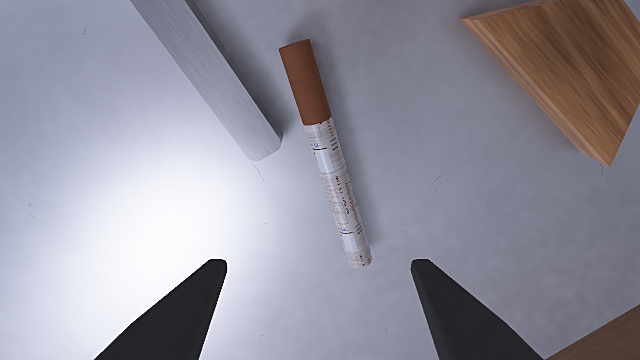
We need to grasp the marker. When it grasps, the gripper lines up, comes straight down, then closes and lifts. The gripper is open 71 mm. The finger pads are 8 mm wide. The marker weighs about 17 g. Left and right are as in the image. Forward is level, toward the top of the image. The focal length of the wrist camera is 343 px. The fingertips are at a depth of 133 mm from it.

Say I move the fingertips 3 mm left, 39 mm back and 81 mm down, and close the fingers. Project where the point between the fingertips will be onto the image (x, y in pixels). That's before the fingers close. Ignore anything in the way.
[315, 230]

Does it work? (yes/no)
yes
